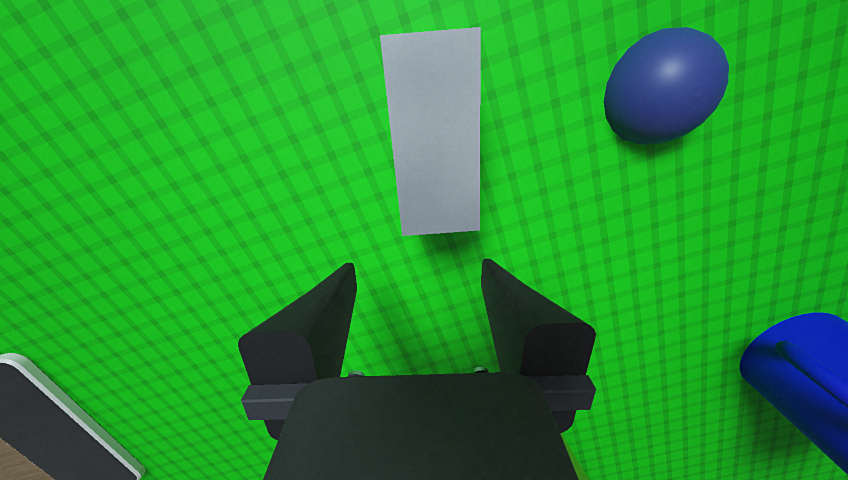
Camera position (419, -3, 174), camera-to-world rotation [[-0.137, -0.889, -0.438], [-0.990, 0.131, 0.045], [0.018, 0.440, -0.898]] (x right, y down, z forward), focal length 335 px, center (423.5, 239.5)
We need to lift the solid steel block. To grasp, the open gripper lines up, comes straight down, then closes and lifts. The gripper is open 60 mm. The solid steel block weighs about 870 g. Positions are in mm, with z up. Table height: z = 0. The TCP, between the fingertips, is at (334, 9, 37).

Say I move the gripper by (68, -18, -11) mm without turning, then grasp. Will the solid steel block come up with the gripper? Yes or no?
Yes

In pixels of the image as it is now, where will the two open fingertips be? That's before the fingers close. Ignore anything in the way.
(365, 119) and (509, 115)

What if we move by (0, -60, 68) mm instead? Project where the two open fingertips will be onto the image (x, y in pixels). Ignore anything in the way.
(521, 376) and (728, 370)

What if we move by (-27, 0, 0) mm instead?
(367, 320) and (484, 317)

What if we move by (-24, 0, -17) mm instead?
(370, 295) and (478, 292)
